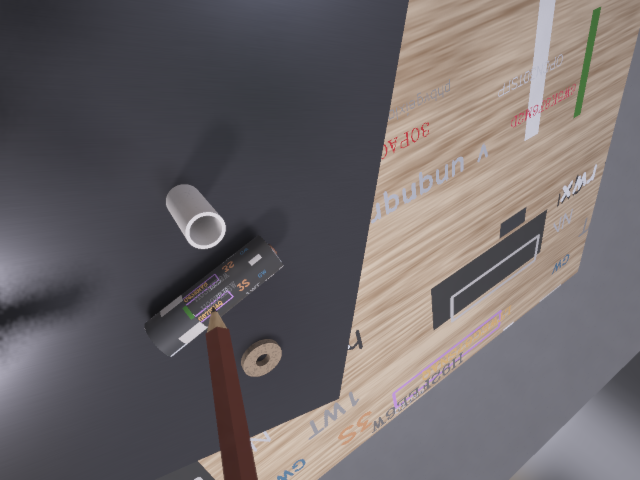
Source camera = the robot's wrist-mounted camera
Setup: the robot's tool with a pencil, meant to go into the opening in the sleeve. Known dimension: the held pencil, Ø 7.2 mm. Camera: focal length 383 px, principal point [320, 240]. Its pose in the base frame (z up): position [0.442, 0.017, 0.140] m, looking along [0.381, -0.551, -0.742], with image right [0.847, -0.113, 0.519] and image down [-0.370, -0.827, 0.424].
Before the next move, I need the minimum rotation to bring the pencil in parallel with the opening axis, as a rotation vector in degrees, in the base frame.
[-4, 13, 0]
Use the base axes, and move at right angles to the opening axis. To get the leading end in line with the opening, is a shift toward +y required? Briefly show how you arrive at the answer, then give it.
Move to the right ≈ 11.5 mm, along [0.99, -0.13, 0.00]
Move toward the bottom of the picture ≈ -2.3 mm, along [-0.13, -0.99, 0.00]
y: 11.5 × -0.13 + -2.3 × -0.99 = 0.8 mm
=> Yes
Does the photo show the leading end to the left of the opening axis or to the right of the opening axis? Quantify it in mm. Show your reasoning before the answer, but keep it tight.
Leading end at [213, 307], opening at [206, 230]
Gap along the axis ≈ 44.1 mm
Pushed straight in, it lands at [177, 243]
Its miss has a component of 30.8 px to the left
Scale that way ≈ 2.69 px/mm
Offset = 30.8 / 2.69 = 11.4 mm
=> 11.4 mm left
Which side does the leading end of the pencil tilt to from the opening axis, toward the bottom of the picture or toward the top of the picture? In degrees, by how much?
6 degrees up
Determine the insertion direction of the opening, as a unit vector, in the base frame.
[0.00, 0.00, -1.00]
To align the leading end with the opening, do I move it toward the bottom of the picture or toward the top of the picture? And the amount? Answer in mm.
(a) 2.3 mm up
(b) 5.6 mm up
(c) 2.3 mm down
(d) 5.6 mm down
a
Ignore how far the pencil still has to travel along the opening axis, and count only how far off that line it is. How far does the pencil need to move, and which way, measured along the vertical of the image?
2.3 mm toward the top
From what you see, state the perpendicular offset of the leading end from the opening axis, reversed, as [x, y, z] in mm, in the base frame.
[11.7, 0.7, 0.0]
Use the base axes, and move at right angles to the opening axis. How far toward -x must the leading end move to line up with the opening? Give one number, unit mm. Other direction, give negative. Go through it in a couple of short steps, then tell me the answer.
Move to the right ≈ 11.5 mm, along [0.99, -0.13, 0.00]
Move toward the bottom of the picture ≈ -2.3 mm, along [-0.13, -0.99, 0.00]
x: 11.5 × 0.99 + -2.3 × -0.13 = 11.7 mm
=> -11.7
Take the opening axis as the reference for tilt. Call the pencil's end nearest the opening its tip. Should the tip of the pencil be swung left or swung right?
It should be swung left.
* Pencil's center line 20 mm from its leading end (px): [222, 361]
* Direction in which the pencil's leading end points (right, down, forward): [-0.32, -0.55, 0.77]
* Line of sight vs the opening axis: 30 degrees
